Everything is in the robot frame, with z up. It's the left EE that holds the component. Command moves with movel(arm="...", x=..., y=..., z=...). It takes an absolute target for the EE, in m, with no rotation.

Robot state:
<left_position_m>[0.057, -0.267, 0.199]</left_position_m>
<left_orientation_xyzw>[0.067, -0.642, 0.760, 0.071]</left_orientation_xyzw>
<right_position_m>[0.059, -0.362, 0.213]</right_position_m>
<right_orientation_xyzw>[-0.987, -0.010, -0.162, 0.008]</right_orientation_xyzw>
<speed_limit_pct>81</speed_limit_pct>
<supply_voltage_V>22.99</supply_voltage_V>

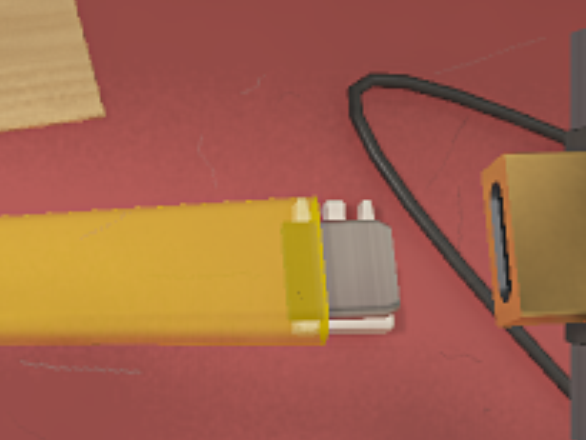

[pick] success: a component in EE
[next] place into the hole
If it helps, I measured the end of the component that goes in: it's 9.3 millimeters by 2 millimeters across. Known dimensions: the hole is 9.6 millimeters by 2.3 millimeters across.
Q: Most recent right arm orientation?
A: [-0.987, -0.010, -0.162, 0.008]

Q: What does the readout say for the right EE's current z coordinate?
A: 0.213 m
